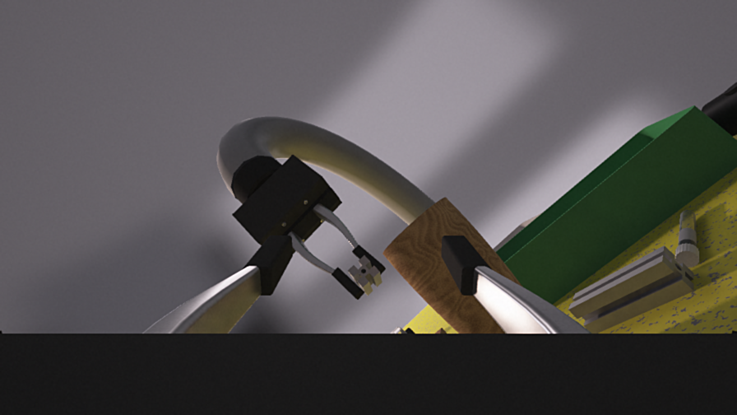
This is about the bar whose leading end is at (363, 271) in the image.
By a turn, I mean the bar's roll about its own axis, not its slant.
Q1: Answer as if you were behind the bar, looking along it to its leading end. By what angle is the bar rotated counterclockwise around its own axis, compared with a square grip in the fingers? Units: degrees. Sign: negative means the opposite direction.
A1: +4.8
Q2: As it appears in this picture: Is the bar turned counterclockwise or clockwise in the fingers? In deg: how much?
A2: 4.8° clockwise
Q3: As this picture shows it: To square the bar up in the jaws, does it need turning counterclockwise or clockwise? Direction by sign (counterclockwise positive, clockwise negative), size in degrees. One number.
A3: +4.8
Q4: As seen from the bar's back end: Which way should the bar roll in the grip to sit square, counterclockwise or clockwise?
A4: clockwise
